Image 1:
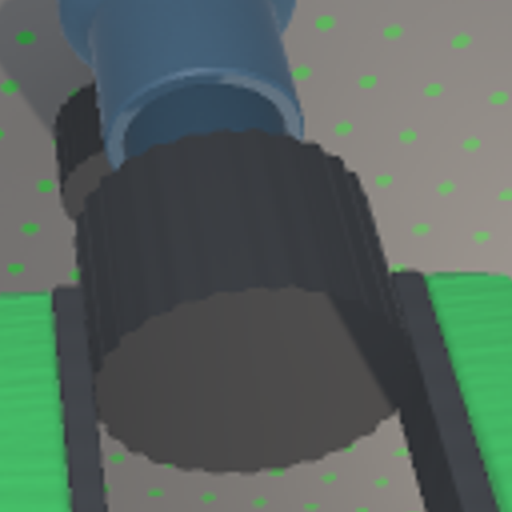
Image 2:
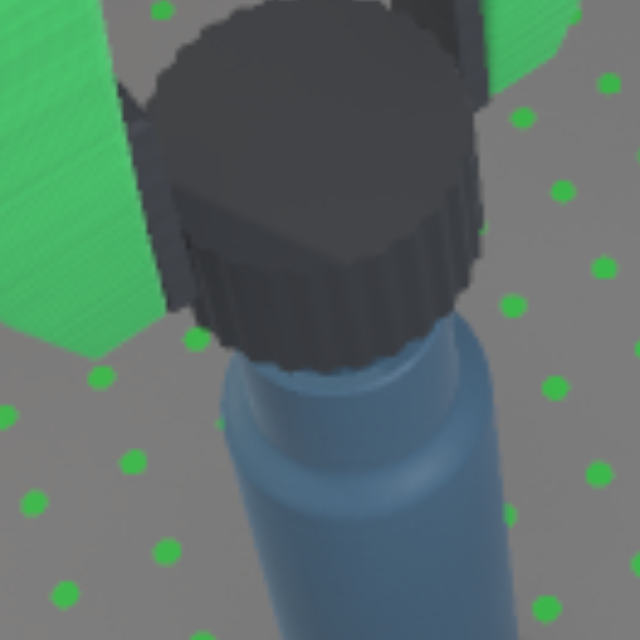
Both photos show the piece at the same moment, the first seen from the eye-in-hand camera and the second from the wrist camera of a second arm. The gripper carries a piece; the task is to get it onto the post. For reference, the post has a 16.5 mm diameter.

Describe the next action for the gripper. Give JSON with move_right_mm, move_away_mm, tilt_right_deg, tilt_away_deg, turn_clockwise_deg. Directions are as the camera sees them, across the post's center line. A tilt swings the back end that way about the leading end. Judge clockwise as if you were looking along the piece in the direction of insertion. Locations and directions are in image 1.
{"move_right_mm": 0.1, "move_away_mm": -0.1, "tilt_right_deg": 0, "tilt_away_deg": 0, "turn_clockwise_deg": 0}
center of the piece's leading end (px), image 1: [220, 227]
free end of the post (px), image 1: [204, 140]
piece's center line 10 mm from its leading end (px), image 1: [243, 341]
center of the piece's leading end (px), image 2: [325, 231]
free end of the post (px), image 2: [336, 294]
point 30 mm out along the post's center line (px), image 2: [292, 62]
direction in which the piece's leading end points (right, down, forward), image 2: [0.05, 0.64, 0.77]
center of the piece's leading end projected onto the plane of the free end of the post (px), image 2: [337, 292]
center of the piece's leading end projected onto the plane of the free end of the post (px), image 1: [203, 141]
